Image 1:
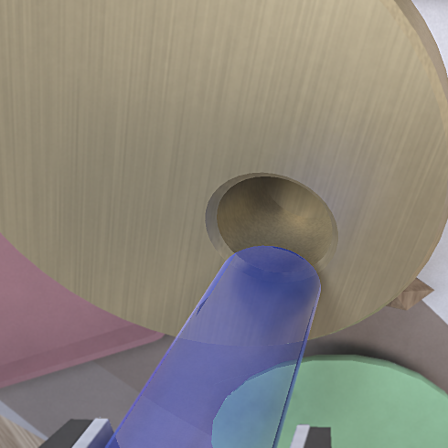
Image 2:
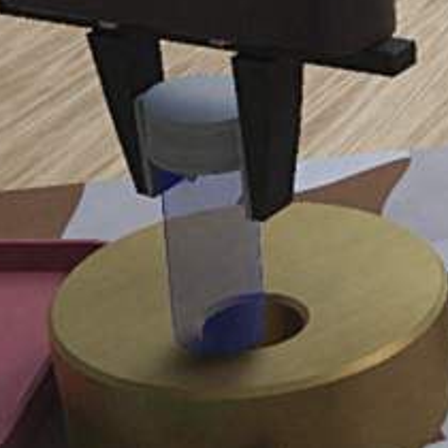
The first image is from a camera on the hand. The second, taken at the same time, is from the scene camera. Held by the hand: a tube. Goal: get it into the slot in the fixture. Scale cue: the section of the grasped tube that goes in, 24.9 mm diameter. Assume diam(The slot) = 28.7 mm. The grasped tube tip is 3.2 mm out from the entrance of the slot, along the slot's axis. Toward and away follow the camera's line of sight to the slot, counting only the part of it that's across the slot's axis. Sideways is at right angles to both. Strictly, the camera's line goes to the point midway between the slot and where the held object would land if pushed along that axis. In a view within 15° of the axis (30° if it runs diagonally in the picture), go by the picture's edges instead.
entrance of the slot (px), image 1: (272, 231)
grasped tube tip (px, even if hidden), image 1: (271, 283)
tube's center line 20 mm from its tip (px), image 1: (244, 344)
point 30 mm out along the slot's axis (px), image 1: (212, 318)
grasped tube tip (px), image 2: (219, 332)
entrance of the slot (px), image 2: (251, 320)
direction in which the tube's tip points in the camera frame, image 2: [0.02, 0.84, 0.54]
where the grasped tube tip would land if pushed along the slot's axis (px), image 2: (220, 343)
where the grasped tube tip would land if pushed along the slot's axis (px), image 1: (276, 275)

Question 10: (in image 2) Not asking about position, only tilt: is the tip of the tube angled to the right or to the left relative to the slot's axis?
left

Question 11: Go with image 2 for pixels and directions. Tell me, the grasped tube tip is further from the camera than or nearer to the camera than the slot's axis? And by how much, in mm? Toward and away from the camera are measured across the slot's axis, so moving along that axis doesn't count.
10.3 mm nearer

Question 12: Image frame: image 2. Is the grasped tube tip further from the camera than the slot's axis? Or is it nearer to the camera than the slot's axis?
nearer

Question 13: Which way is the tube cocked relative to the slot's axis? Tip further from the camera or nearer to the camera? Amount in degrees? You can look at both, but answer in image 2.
3° further

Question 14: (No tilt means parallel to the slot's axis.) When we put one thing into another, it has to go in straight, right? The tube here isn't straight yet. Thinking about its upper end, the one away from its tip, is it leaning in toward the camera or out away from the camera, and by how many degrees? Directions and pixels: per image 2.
In toward the camera, 3 degrees.

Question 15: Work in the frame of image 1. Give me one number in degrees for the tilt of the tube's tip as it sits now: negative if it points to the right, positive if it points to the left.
+4°

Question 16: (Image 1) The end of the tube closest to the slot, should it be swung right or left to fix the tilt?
It should be swung right.
